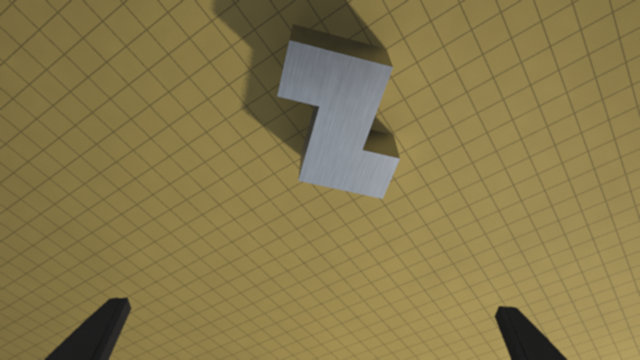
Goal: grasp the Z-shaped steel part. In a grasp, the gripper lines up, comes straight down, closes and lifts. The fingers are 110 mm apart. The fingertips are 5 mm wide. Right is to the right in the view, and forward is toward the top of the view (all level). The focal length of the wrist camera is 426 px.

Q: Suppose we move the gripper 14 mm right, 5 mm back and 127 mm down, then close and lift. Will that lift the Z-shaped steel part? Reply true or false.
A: true
